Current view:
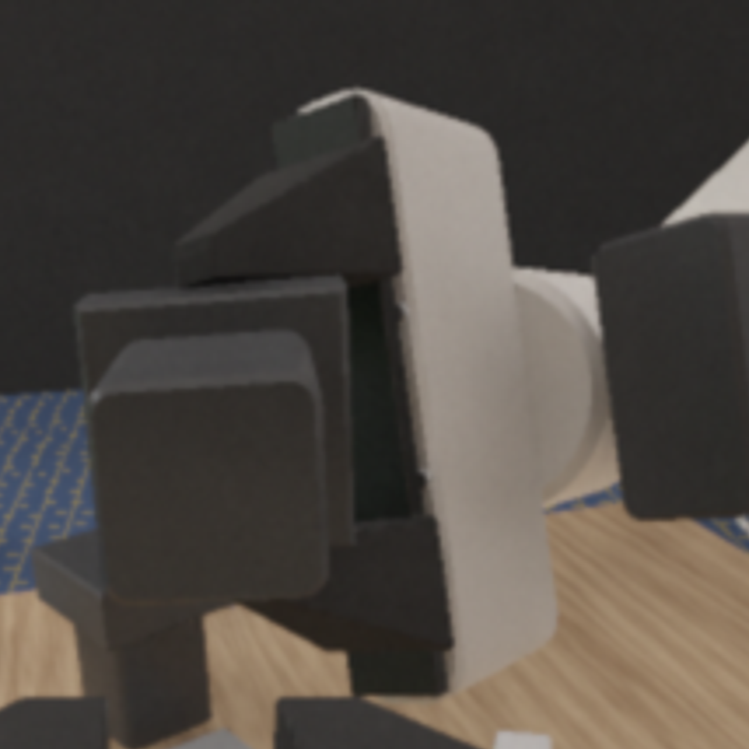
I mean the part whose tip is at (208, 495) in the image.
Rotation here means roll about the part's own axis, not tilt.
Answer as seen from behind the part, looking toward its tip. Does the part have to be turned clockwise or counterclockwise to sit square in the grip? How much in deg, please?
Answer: Clockwise, 5 degrees

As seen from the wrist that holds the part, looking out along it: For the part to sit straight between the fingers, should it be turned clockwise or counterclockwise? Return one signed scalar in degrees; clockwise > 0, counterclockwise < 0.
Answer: 5
